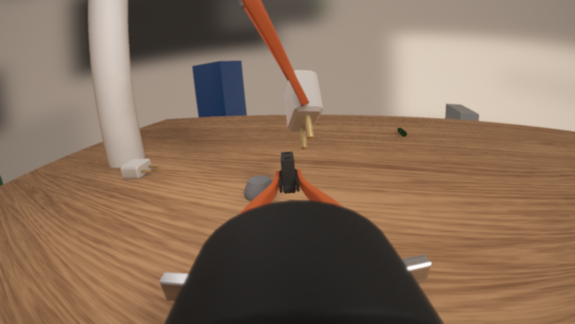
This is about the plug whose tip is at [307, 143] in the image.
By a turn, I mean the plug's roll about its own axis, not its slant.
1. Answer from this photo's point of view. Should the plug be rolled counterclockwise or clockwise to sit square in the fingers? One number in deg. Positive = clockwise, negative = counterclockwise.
-14

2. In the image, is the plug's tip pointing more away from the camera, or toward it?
toward
